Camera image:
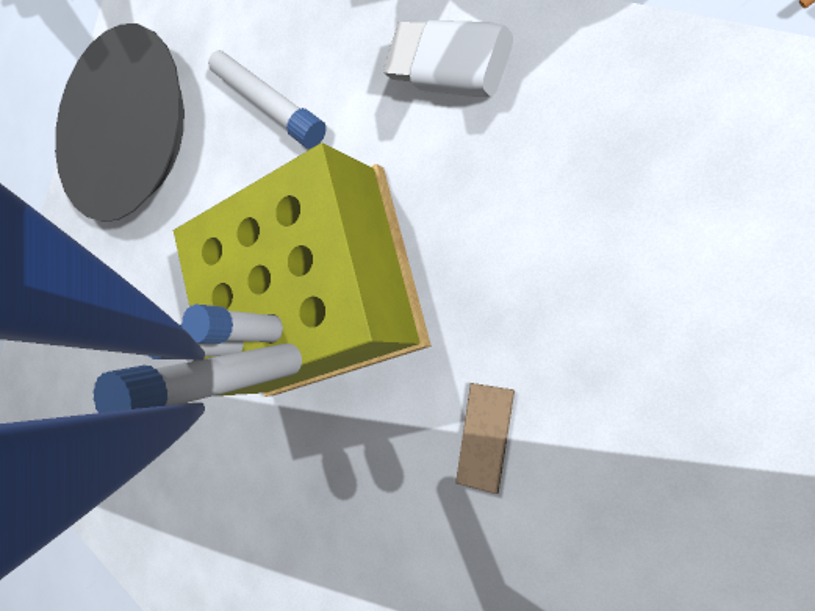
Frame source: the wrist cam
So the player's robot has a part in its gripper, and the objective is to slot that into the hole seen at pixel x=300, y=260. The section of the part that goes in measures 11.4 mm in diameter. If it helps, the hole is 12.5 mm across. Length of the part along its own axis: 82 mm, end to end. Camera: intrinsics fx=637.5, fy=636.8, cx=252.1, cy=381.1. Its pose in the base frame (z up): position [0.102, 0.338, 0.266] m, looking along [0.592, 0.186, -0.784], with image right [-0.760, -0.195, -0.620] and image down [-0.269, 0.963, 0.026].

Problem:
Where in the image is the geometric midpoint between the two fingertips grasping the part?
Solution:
(197, 381)
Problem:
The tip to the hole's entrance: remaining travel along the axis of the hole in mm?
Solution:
29.8 mm
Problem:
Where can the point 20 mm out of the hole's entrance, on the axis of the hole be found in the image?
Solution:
(270, 254)
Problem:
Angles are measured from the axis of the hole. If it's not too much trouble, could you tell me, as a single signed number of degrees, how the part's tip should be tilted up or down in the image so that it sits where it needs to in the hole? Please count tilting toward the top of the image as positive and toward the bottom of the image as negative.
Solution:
-7°
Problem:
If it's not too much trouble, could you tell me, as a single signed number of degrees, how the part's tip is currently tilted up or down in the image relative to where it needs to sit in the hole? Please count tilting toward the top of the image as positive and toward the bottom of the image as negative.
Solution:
+7°
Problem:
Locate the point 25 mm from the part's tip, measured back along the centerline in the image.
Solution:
(247, 368)
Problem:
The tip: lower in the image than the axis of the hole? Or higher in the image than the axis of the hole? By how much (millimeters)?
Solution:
Lower, 36.9 mm
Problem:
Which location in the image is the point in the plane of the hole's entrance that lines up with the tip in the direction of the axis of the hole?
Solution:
(333, 359)
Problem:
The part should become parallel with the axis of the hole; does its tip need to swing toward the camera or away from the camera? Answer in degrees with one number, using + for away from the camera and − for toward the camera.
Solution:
-3
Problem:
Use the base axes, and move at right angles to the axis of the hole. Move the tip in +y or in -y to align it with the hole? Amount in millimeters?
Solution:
-y, 34.5 mm
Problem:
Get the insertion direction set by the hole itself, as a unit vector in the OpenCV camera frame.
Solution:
[0.62, -0.03, 0.78]
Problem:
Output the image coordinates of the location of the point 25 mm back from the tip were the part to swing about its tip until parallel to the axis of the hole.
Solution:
(245, 358)
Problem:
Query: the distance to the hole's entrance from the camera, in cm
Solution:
26.3 cm
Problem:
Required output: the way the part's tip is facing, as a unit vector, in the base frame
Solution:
[0.06, -0.12, -0.99]
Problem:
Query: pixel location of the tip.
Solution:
(289, 359)
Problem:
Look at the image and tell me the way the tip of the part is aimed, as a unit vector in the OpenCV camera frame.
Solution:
[0.59, -0.15, 0.79]
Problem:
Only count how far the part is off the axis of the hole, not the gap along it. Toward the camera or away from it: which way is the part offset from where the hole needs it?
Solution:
Toward
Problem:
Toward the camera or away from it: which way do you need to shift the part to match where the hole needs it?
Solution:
Away
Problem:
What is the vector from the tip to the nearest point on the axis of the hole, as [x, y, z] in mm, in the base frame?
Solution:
[25.3, -34.5, 0.0]
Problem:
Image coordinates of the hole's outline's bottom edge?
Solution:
(298, 276)
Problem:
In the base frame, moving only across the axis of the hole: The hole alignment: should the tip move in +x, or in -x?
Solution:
+x
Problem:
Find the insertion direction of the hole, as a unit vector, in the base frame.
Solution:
[0.00, 0.00, -1.00]
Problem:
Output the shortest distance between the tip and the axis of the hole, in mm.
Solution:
42.8 mm
